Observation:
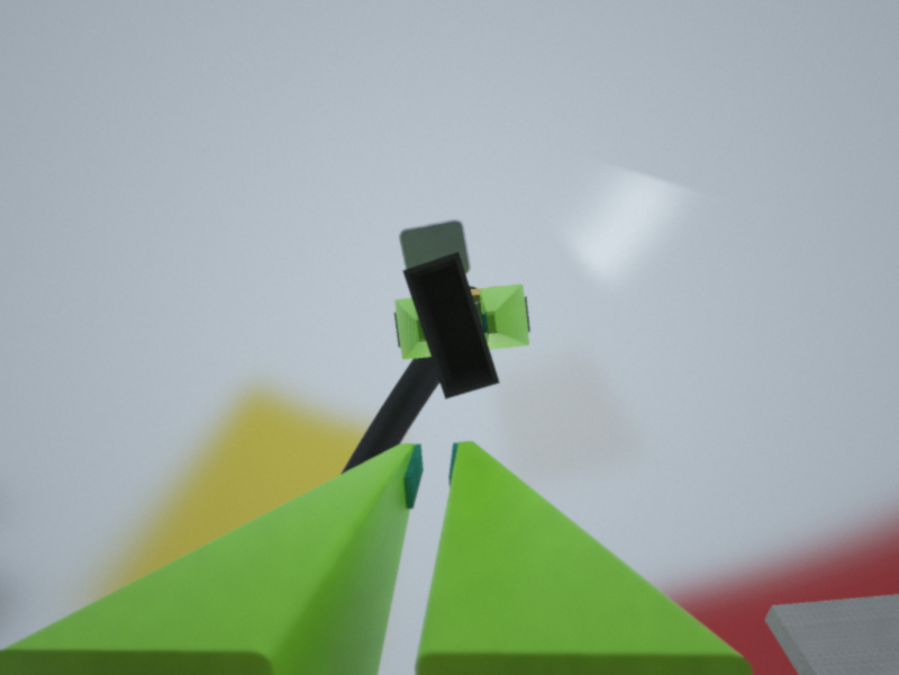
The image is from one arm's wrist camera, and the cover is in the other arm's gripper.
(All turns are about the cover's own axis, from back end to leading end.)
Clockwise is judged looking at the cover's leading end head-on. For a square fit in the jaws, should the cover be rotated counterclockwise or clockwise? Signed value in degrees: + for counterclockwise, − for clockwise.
-11
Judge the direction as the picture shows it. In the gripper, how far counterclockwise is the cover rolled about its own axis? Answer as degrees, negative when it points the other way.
11
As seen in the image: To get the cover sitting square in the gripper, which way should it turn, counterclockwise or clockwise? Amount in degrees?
11° clockwise
